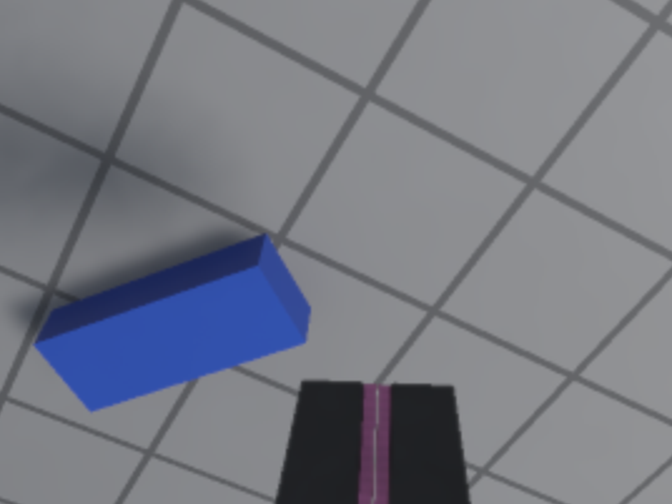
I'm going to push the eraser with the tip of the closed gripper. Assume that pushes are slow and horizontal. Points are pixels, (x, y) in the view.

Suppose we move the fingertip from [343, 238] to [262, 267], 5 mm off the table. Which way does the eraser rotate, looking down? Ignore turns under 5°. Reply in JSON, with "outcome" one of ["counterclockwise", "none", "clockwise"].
{"outcome": "none"}
